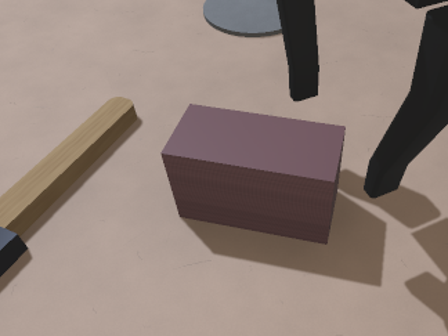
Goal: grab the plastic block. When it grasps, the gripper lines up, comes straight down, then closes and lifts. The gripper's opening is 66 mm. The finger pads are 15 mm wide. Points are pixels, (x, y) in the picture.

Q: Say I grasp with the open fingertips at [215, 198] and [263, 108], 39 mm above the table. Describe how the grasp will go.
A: It's held firmly, and lifts cleanly.
